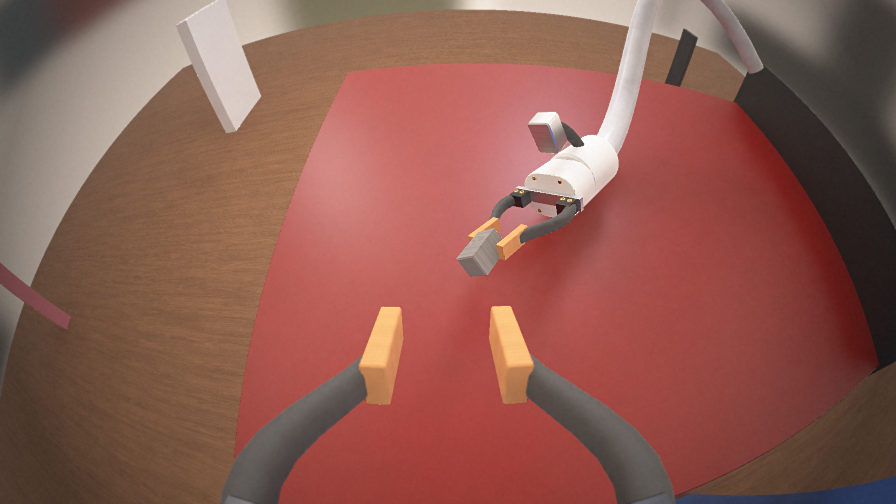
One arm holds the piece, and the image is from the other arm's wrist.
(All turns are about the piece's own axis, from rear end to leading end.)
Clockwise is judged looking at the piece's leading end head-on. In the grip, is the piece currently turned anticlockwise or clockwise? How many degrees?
19° anticlockwise
